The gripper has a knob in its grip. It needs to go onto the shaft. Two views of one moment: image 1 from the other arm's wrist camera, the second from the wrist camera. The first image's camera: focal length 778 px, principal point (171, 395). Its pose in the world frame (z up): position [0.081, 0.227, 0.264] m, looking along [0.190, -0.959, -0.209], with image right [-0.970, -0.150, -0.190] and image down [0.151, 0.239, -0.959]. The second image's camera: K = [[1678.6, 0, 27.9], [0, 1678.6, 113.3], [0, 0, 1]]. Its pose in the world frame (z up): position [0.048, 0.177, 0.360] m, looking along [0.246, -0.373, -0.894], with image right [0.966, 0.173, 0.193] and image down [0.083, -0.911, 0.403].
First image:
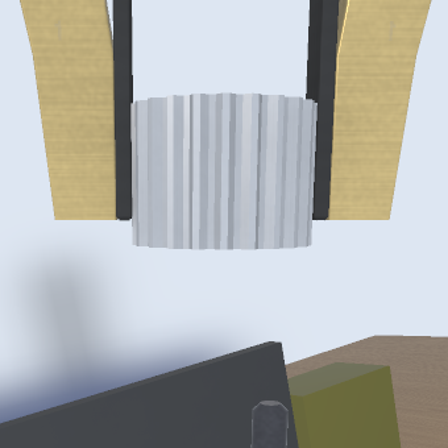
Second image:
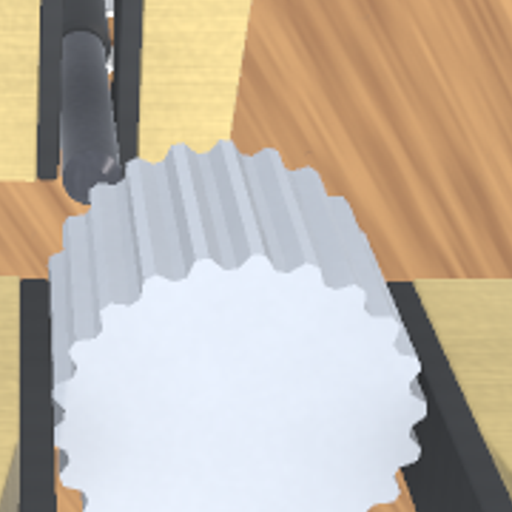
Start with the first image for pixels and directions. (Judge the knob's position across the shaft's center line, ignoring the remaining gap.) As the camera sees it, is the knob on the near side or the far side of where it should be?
the near side
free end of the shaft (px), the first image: (270, 402)
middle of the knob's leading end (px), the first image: (221, 244)
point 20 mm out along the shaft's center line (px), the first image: (274, 259)
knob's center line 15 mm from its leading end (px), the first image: (223, 124)
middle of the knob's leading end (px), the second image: (208, 290)
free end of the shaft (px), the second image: (92, 183)
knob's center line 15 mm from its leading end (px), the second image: (233, 403)
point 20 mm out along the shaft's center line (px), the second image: (103, 298)
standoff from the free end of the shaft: 22.0 mm
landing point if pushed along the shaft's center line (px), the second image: (181, 164)
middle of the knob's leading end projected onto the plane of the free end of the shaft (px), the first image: (218, 406)

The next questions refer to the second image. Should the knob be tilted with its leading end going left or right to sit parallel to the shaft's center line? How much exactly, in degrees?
0.0 deg
